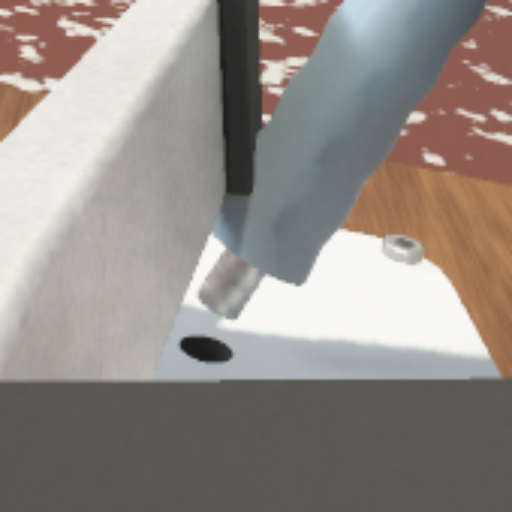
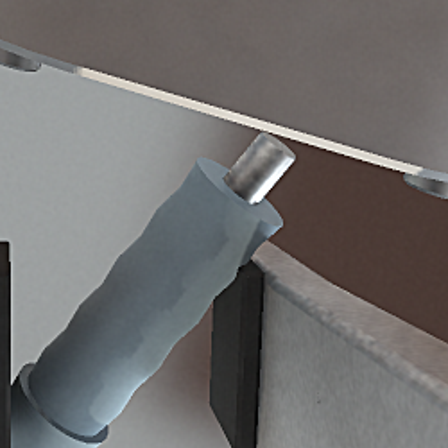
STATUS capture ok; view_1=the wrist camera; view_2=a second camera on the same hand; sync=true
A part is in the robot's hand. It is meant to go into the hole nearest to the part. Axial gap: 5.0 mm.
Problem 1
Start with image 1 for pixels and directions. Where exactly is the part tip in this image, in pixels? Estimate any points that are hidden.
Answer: [216, 306]

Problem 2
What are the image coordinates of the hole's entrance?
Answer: [206, 349]

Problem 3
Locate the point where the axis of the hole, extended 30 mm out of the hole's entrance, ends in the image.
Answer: [277, 61]

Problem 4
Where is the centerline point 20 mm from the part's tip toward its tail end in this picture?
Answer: [329, 133]

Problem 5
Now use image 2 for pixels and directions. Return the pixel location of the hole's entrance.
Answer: [291, 99]

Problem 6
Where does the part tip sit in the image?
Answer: [279, 144]

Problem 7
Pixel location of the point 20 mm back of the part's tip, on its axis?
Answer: [167, 278]

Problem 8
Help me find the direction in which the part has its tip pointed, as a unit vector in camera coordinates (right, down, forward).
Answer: [0.55, -0.76, -0.34]

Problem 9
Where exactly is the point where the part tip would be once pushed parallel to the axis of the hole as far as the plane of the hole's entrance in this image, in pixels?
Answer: [294, 100]

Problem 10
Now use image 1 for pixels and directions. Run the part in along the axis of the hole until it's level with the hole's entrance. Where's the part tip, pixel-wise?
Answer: [204, 352]

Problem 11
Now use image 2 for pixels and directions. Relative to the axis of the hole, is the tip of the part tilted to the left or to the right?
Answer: Right

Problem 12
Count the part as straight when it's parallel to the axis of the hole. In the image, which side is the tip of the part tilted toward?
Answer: Right

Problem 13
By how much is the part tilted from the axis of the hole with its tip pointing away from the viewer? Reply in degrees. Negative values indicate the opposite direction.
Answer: -1

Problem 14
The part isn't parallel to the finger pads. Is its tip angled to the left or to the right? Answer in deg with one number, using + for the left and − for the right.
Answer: -34

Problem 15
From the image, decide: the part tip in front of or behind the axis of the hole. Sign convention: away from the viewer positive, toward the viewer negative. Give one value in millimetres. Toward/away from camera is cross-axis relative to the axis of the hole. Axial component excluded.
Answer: -0.7

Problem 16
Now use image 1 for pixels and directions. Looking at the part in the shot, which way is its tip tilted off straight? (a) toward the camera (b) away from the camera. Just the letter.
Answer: a

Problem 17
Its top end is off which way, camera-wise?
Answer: Away from the camera.
